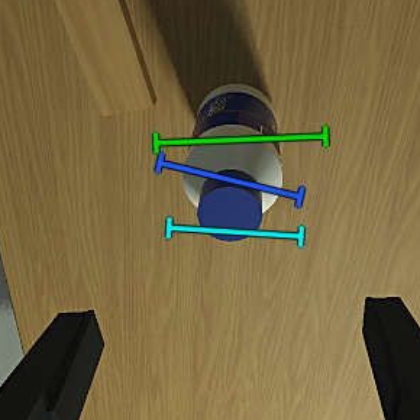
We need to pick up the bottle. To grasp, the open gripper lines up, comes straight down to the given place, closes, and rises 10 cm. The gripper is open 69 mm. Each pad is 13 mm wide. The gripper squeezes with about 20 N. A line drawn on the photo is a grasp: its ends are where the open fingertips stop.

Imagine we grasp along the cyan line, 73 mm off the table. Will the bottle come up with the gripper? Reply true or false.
false
